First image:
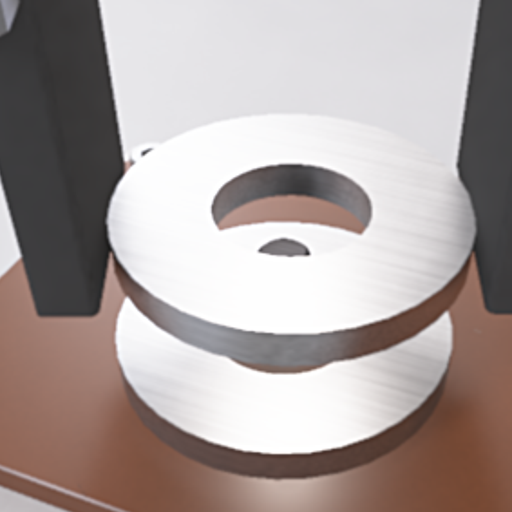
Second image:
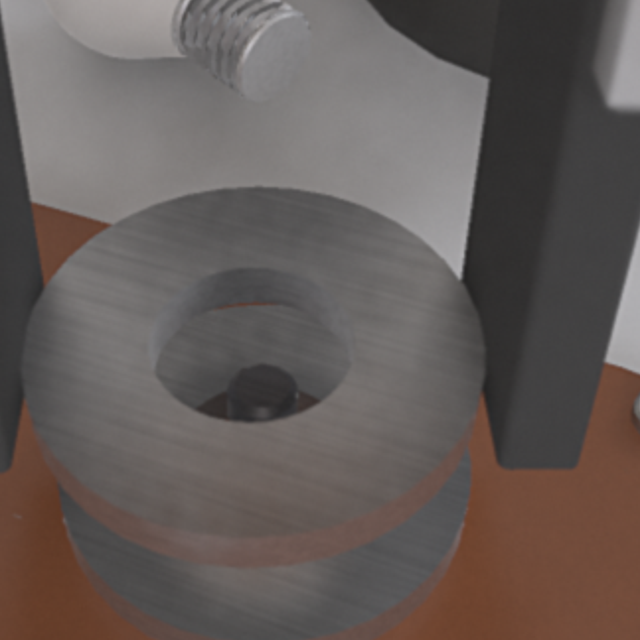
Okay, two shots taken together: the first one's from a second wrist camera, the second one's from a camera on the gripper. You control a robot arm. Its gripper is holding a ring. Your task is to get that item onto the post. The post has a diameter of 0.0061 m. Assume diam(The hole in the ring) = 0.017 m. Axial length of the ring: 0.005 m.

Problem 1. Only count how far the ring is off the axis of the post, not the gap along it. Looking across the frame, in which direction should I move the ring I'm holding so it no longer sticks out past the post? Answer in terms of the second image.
To the right.
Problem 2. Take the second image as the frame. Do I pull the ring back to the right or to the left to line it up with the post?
right
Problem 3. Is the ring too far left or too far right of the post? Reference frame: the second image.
left
